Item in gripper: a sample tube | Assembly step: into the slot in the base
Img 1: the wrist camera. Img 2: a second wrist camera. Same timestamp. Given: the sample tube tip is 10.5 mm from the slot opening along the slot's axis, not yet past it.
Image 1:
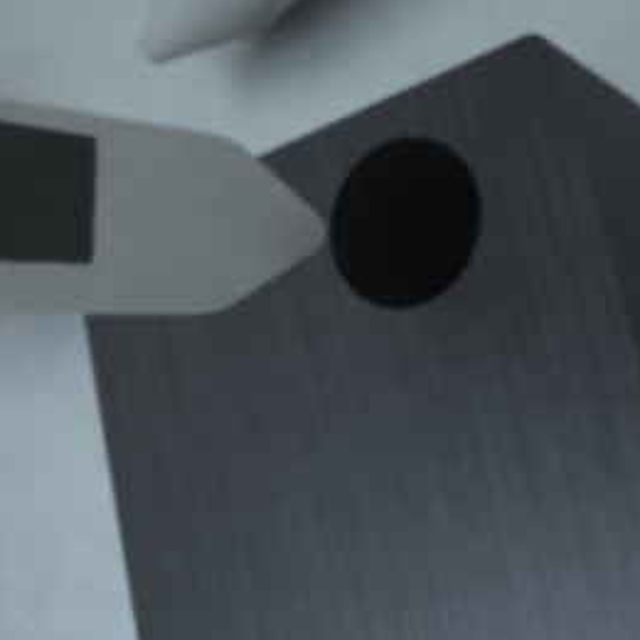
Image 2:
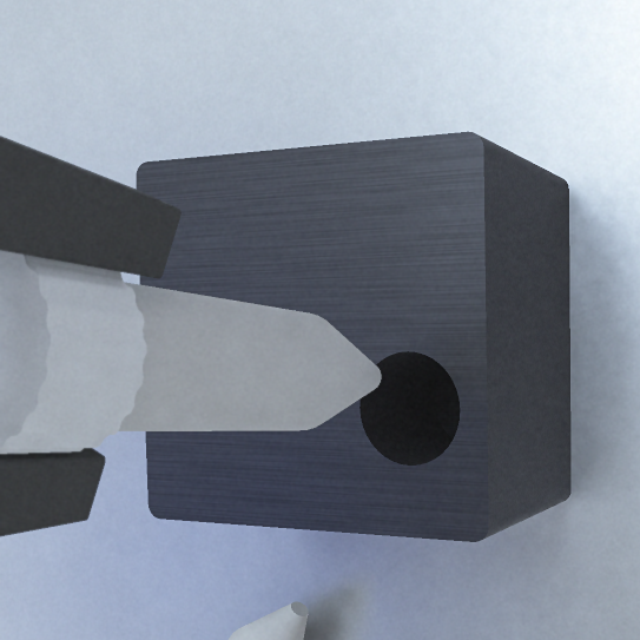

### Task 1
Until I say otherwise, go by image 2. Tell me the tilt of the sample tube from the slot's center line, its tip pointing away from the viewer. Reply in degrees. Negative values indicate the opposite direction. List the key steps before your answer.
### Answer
Tip at (370, 377)
50 mm back along its center line: (90, 354)
If it were straight, that would be at (120, 391)
The difference has a component of 29.4 px away from the viewer
At about 6.6 px/mm, that's 29.4 / 6.6 = 4.5 mm
Its back end leans asin(4.5 / 50) = 5° that way, so its tip points toward the viewer
Answer: -5

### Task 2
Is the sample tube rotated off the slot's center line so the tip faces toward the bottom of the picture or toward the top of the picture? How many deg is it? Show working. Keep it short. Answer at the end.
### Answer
Tip at (370, 377)
50 mm back along its center line: (90, 354)
If it were straight, that would be at (120, 391)
The difference has a component of 40.2 px toward the top of the picture
At about 8.66 px/mm, that's 40.2 / 8.66 = 4.6 mm
Its back end leans asin(4.6 / 50) = 5° that way, so its tip points toward the bottom of the picture
Answer: 5° down
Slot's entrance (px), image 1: (403, 222)
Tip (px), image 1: (308, 231)
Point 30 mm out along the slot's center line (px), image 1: (234, 166)
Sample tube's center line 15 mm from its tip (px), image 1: (211, 223)
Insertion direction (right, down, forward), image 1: [0.36, 0.15, 0.92]
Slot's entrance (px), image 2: (408, 408)
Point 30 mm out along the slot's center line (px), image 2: (301, 422)
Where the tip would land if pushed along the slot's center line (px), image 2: (403, 375)
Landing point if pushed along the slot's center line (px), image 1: (362, 247)

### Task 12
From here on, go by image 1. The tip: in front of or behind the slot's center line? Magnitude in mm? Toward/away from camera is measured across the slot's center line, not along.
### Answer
4.4 mm behind

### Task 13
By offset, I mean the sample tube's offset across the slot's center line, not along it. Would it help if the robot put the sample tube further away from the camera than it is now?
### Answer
No
